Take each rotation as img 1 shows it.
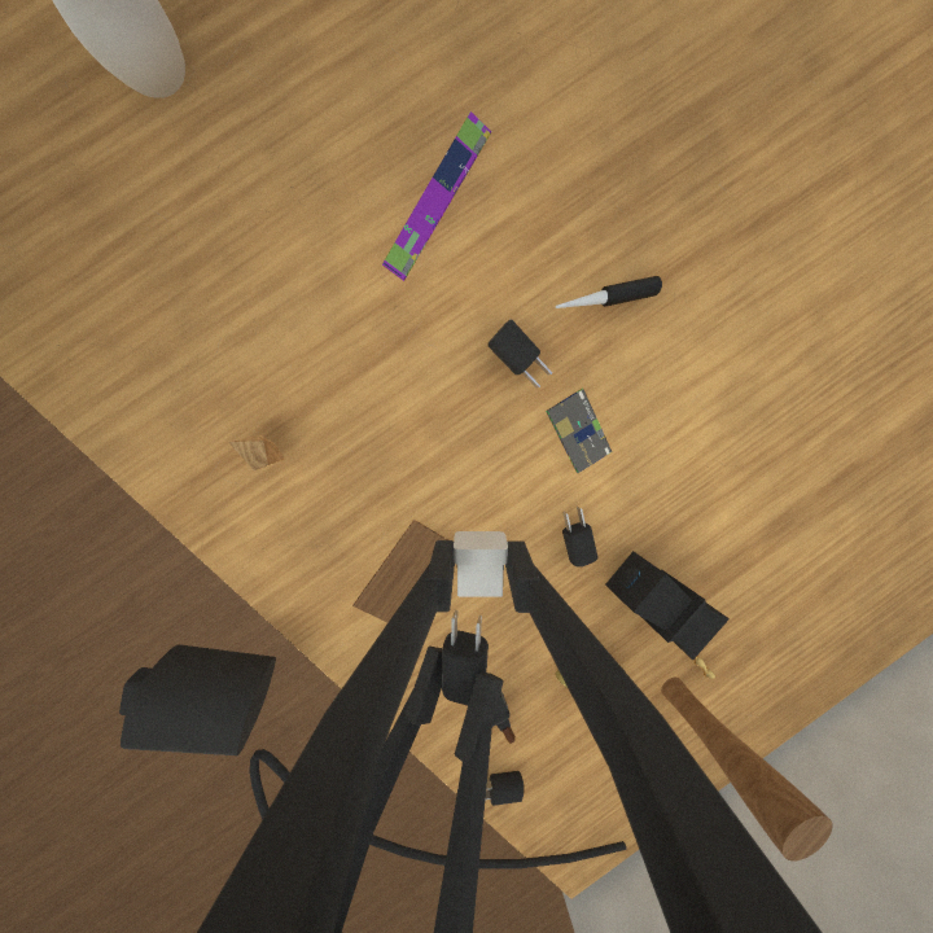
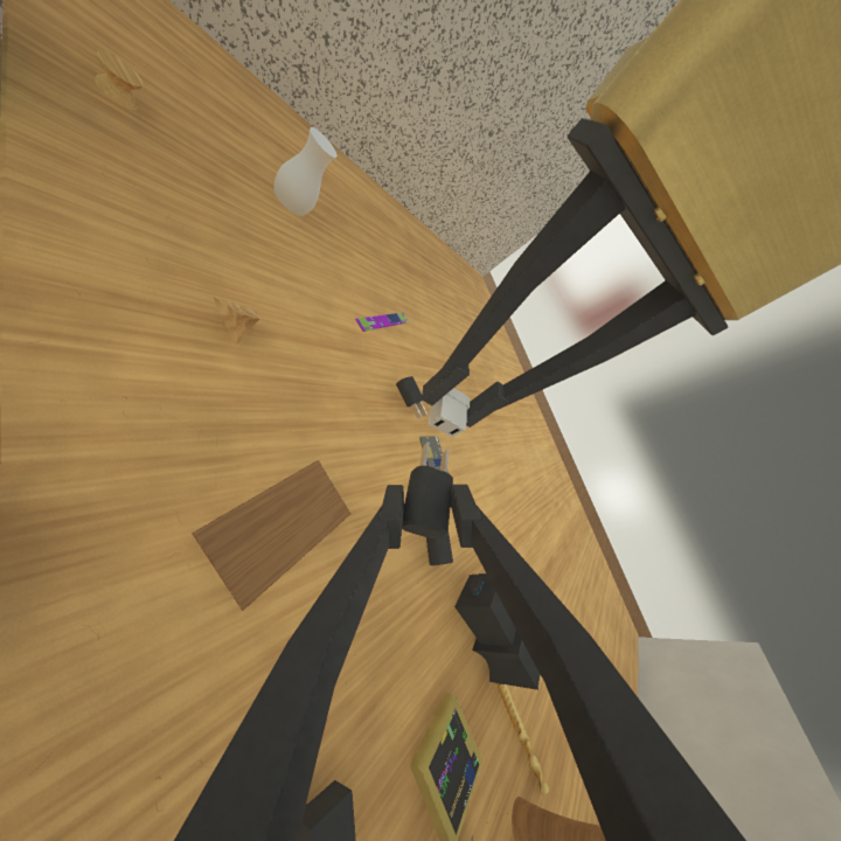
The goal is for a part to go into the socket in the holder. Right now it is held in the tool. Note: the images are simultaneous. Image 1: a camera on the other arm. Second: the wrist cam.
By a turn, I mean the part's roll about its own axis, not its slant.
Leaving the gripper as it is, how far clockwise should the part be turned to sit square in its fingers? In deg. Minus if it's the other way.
23
